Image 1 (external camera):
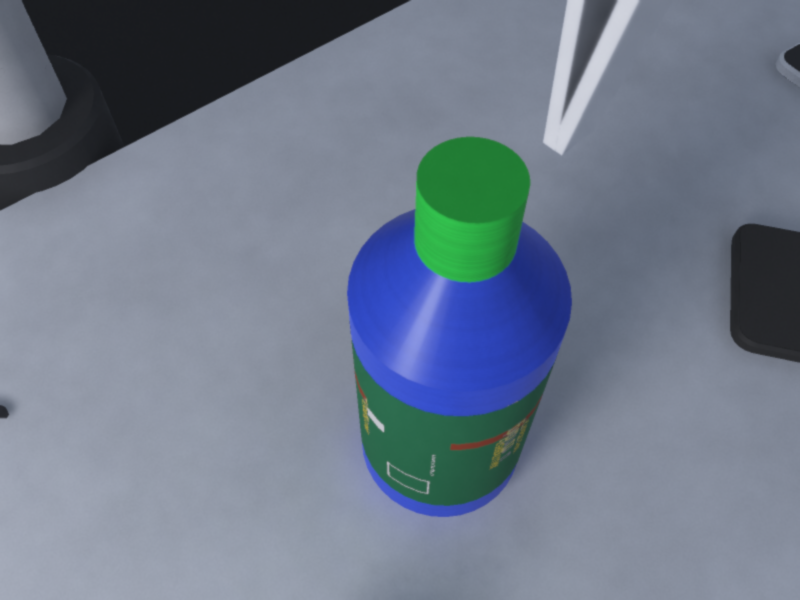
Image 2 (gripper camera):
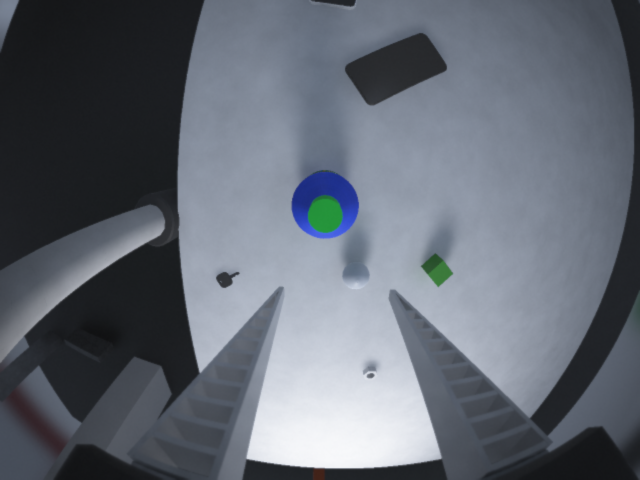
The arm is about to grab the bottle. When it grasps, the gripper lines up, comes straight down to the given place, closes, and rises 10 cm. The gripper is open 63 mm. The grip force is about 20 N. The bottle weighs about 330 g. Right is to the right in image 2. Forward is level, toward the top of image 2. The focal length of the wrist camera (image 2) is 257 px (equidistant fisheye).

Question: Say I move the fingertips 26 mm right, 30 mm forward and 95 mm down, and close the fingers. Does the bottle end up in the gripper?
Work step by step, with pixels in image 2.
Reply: Open fingertips: (326, 211) and (394, 214)
Their height above the table: 140 mm
Way in: a finger hits the bottle at (326, 221).
Answer: No
